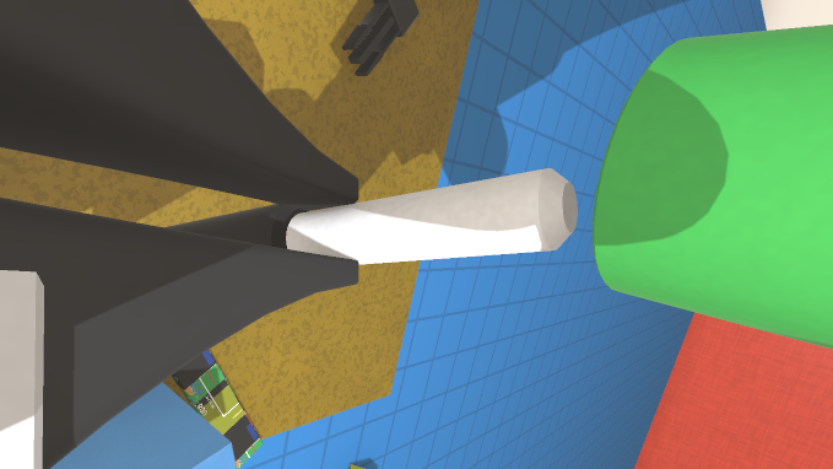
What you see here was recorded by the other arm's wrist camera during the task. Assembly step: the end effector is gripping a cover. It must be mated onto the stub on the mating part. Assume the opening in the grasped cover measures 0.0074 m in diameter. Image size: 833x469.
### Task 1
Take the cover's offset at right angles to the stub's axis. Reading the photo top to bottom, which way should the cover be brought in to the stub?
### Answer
Toward the bottom
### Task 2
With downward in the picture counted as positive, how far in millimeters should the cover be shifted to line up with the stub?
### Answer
+1.7 mm
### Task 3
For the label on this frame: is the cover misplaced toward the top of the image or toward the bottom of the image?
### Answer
Top
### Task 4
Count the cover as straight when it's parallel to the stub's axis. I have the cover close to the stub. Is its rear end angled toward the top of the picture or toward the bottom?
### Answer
Bottom
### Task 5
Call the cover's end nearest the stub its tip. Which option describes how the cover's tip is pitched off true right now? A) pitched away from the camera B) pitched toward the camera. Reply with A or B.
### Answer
A
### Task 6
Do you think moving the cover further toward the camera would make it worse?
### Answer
No
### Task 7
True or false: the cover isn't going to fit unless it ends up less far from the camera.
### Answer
True
